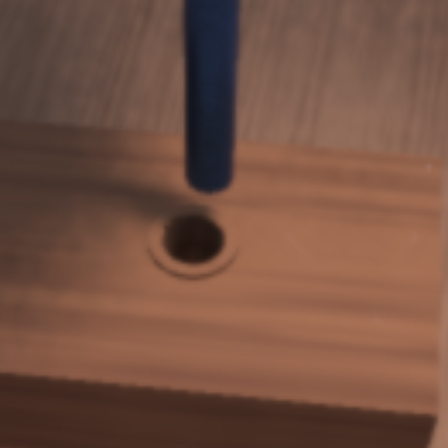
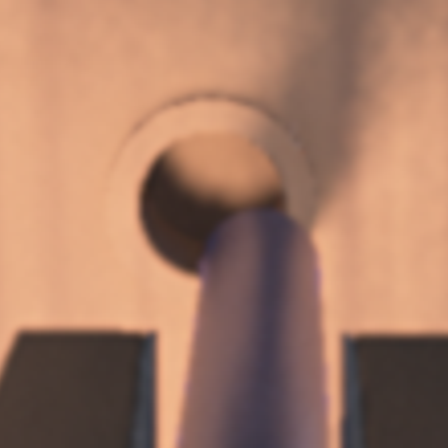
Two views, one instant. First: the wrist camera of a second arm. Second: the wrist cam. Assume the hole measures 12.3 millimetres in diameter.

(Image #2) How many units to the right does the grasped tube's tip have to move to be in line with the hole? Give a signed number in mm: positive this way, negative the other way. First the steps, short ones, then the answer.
Leading end at (261, 267), hole at (211, 205)
Gap along the axis ≈ 14.6 mm
Pushed straight in, it lands at (261, 235)
Its miss has a component of 49.7 px to the right
Scale that way ≈ 11.96 px/mm
Offset = 49.7 / 11.96 = 4.2 mm
So: -4.2
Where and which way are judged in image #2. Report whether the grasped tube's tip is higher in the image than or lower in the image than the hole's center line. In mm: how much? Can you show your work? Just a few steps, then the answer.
Leading end at (261, 267), hole at (211, 205)
Gap along the axis ≈ 14.6 mm
Pushed straight in, it lands at (261, 235)
Its miss has a component of 29.8 px toward the bottom of the picture
Scale that way ≈ 11.88 px/mm
Offset = 29.8 / 11.88 = 2.5 mm
So: Lower, 2.5 mm
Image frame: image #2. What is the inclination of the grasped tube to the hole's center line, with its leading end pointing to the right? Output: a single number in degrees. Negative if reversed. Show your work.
Leading end at (261, 267)
50 mm back along its center line: (255, 412)
If it were straight, that would be at (262, 412)
The difference has a component of 7.6 px to the left
At about 16.01 px/mm, that's 7.6 / 16.01 = 0.5 mm
Its rear end leans asin(0.5 / 50) = 1° that way, so its leading end points to the right
So: 1
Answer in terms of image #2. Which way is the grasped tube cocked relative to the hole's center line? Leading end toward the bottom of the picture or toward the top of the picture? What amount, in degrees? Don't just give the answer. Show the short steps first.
Leading end at (261, 267)
50 mm back along its center line: (255, 412)
If it were straight, that would be at (262, 412)
The difference has a component of 0.5 px toward the bottom of the picture
At about 15.61 px/mm, that's 0.5 / 15.61 = 0.0 mm
Its rear end leans asin(0.0 / 50) = 0° that way
So: 0°
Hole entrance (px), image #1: (193, 238)
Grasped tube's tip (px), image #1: (209, 175)
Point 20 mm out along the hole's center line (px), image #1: (193, 171)
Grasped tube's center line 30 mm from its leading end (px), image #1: (211, 60)
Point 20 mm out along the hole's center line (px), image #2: (207, 247)
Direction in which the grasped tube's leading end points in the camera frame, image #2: [0.02, -0.28, 0.96]
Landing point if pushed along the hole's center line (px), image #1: (208, 223)
